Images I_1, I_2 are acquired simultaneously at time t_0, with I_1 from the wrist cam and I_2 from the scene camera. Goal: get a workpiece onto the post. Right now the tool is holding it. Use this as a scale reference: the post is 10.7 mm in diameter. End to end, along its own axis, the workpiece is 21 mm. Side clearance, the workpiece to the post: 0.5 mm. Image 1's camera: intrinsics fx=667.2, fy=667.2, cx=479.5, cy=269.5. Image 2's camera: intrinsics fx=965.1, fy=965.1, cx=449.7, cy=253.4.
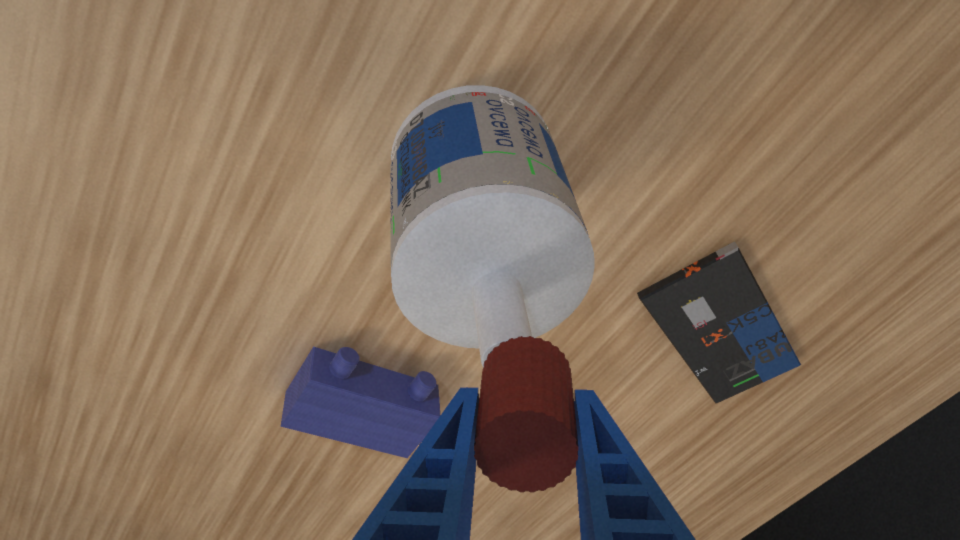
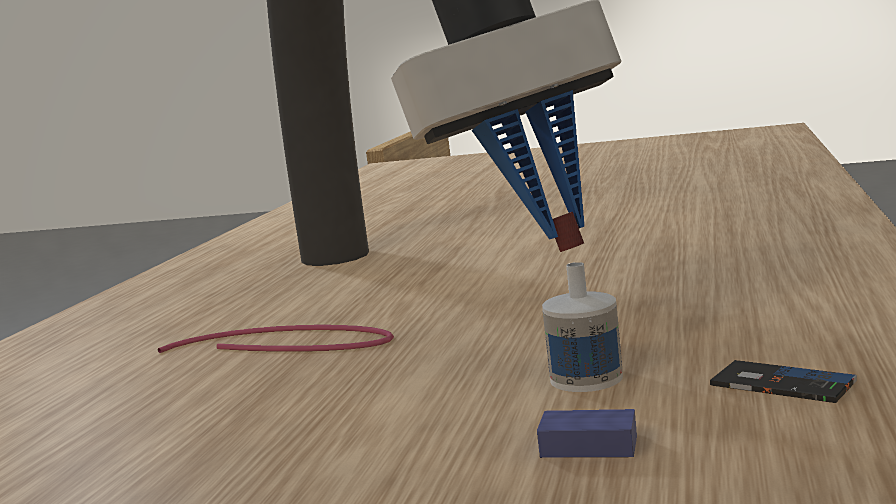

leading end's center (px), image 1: [526, 374]
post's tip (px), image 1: [508, 359]
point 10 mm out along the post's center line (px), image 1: [516, 400]
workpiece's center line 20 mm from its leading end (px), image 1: [525, 450]
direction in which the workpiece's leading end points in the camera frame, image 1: [0.07, -0.43, 0.90]
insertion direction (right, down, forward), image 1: [-0.10, -0.64, 0.76]
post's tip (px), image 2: [575, 264]
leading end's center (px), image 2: [572, 247]
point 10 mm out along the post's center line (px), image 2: [573, 248]
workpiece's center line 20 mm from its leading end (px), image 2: [560, 216]
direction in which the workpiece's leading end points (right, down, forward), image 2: [0.35, 0.94, 0.01]
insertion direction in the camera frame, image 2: [0.12, 0.97, 0.22]
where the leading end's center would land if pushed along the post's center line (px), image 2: [573, 262]
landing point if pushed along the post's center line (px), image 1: [518, 336]

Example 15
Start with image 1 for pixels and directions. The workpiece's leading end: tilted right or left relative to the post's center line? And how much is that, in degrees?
right, 7 degrees

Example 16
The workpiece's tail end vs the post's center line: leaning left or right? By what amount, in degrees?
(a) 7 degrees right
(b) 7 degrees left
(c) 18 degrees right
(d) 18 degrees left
b

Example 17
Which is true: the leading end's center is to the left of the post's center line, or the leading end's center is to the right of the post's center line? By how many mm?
right, 3 mm

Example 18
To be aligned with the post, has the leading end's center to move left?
yes

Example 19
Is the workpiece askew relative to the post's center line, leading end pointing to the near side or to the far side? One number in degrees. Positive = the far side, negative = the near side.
16

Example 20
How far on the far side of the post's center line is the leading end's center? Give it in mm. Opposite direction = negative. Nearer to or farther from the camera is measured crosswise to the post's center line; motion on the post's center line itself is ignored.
-6

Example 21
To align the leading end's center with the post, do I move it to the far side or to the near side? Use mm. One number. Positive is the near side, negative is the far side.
-6

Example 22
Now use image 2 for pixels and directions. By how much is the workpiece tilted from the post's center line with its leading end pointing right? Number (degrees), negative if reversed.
15

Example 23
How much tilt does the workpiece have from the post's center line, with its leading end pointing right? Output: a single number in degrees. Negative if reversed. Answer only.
15
